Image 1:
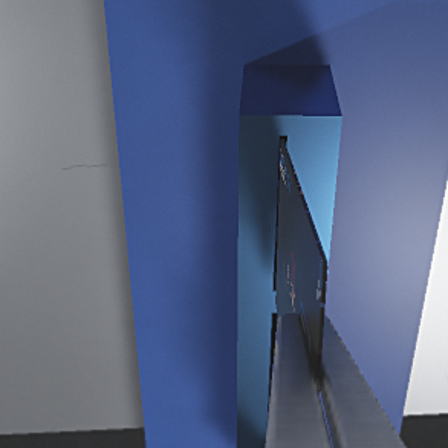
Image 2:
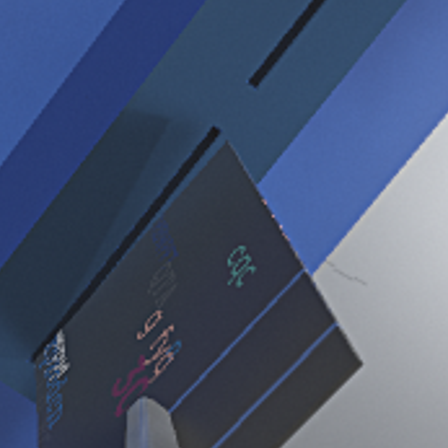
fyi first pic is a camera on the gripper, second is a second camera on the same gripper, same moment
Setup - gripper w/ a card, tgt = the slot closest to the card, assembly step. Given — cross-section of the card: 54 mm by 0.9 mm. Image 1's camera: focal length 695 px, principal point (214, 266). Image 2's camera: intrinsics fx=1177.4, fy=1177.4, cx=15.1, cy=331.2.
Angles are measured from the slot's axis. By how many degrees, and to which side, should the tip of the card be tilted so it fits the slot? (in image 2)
8.1° to the left
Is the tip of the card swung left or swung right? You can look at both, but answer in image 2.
It's swung right.
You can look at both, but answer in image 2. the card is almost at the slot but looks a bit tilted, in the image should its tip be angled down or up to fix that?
its tip should be angled down.
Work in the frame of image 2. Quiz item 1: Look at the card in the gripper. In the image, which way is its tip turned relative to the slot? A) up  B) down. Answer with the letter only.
A
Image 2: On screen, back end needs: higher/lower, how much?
Higher, 4.2°
